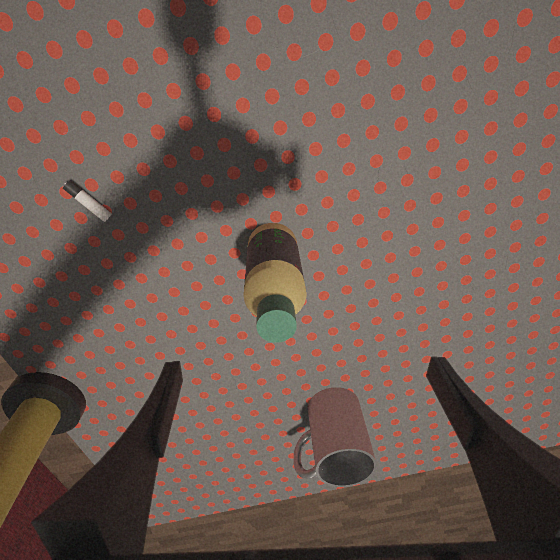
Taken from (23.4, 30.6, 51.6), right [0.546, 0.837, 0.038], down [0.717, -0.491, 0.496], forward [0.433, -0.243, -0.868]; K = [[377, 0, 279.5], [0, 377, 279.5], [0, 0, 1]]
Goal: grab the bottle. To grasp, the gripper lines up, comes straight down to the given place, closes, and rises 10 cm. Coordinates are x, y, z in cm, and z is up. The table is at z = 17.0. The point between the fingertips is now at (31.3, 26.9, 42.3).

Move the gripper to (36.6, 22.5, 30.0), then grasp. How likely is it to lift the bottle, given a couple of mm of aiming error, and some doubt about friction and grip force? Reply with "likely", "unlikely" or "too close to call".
likely
